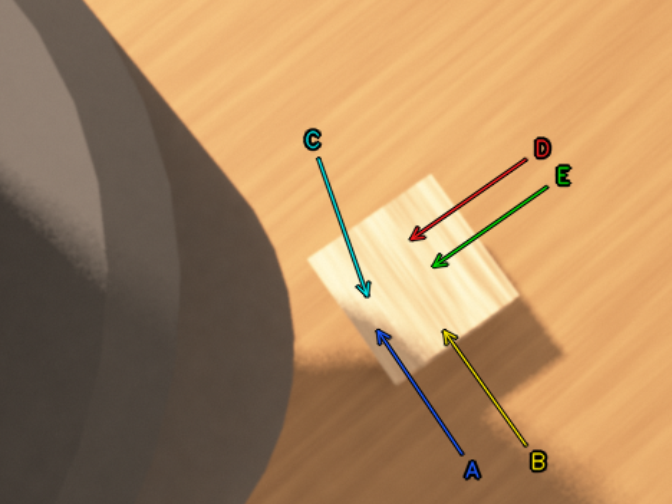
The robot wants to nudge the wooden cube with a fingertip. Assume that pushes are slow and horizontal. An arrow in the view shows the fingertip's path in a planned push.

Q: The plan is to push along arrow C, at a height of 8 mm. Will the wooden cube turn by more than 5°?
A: Yes
